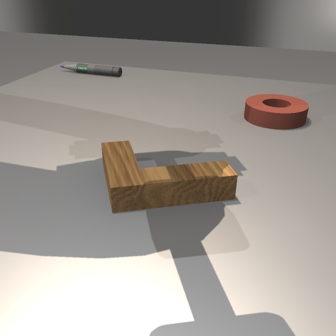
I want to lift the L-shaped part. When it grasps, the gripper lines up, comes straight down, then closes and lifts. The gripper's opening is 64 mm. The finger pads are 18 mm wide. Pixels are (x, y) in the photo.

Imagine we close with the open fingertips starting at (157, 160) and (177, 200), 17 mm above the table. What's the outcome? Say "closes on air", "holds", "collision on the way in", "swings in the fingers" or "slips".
holds
